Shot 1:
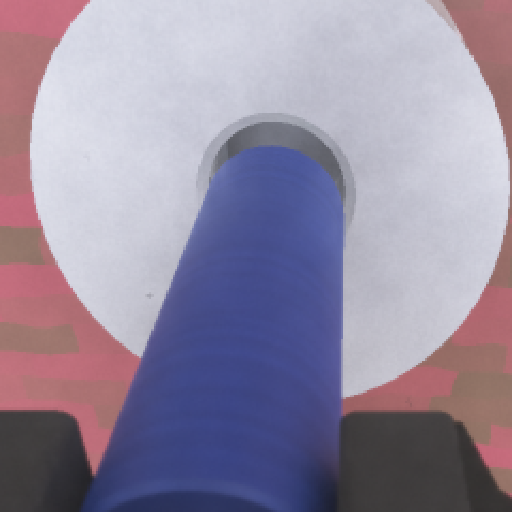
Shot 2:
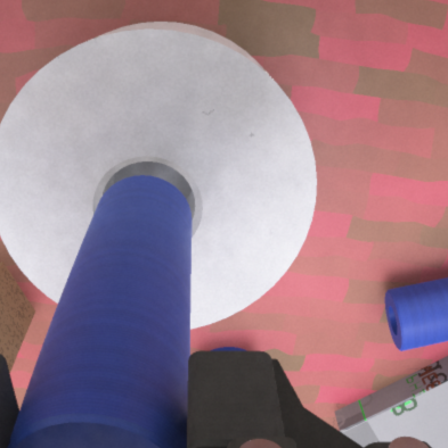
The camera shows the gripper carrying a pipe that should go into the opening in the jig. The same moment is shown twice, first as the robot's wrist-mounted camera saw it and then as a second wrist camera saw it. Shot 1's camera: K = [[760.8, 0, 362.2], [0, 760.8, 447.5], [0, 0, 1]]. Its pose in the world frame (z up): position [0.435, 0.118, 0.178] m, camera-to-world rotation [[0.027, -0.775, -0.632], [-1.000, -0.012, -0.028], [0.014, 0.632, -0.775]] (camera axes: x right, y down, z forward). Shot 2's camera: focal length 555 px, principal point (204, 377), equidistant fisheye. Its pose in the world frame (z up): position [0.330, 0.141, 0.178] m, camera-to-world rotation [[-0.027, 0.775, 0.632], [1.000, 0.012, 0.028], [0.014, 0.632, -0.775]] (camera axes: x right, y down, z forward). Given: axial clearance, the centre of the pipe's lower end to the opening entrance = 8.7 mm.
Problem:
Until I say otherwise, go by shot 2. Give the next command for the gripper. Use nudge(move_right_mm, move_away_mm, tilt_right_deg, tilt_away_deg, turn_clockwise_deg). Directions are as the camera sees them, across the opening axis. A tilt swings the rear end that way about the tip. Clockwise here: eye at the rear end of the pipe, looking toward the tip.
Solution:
nudge(0.3, 0.2, 0, 0, 0)
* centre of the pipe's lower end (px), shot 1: (274, 216)
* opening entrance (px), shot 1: (276, 196)
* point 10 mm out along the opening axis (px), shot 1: (272, 218)
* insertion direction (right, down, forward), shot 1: [-0.01, -0.63, 0.77]
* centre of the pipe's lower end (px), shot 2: (143, 220)
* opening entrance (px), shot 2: (147, 208)
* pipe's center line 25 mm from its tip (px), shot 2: (133, 268)
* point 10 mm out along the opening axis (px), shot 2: (144, 223)
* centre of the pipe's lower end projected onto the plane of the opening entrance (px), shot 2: (146, 207)
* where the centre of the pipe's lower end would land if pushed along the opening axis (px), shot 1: (278, 197)
